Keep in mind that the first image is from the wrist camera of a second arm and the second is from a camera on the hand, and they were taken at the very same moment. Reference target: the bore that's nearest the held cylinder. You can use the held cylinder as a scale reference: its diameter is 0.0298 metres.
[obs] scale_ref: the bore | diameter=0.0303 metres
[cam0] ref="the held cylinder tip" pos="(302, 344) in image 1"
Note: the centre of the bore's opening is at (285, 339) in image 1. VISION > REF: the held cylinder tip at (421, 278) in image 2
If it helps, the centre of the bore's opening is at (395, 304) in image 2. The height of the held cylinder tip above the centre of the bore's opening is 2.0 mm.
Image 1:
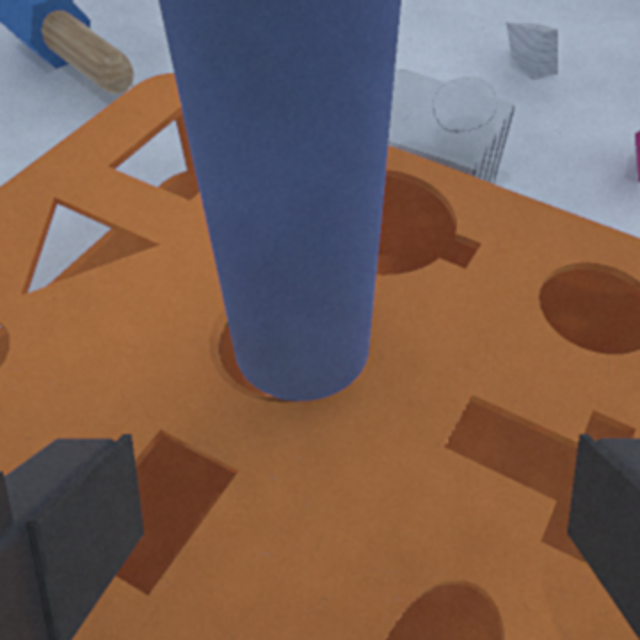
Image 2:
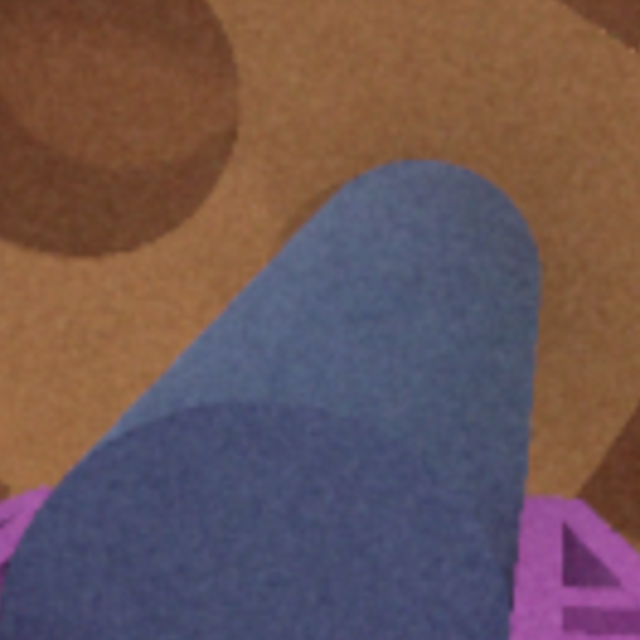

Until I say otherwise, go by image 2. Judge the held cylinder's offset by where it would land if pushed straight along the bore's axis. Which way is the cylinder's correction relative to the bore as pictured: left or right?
Left
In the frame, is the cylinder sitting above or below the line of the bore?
Above
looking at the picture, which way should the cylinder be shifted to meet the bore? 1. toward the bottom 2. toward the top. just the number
1
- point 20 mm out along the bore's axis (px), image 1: (279, 275)
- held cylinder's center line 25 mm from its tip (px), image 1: (297, 260)
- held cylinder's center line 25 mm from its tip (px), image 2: (400, 324)
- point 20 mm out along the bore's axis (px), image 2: (377, 342)
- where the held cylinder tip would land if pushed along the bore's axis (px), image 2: (422, 274)
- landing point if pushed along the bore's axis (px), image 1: (302, 350)
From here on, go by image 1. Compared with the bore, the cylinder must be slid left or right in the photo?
Left
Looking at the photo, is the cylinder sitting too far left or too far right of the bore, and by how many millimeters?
Too far right, 3.7 mm
